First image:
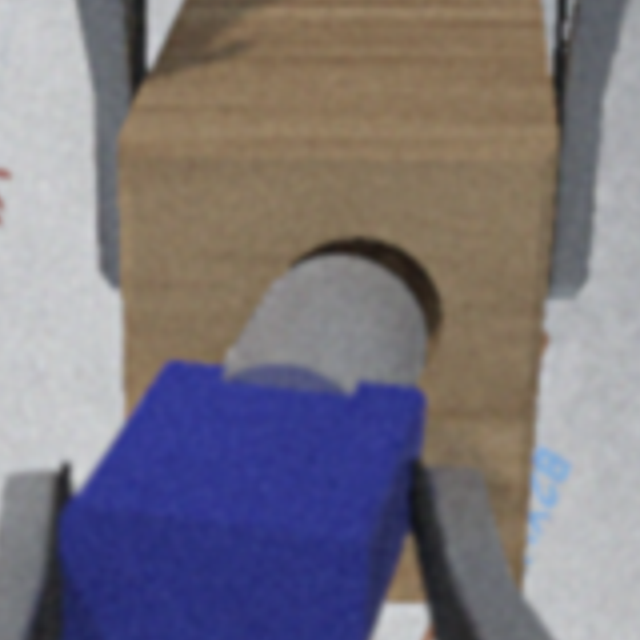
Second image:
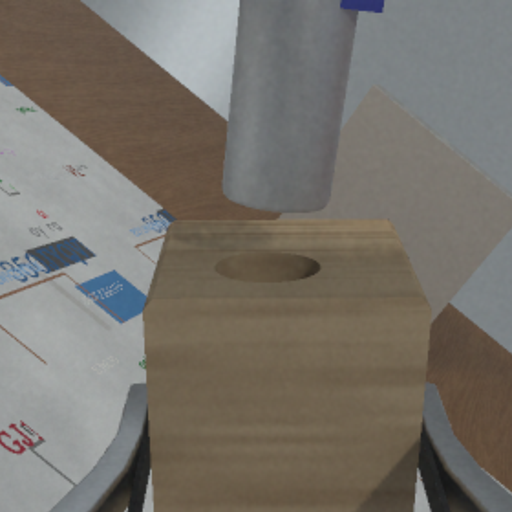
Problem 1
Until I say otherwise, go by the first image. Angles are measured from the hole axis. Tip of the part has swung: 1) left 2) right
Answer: 2

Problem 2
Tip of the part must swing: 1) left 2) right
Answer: 1

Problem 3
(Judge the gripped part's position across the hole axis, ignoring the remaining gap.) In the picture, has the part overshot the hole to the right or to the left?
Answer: It has overshot to the left.

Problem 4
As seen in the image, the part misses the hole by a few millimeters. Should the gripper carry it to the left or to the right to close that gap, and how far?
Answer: To the right, 1.1 mm

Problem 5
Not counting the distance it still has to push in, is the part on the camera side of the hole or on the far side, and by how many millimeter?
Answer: On the camera side, 1.7 mm.

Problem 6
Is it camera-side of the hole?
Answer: Yes.
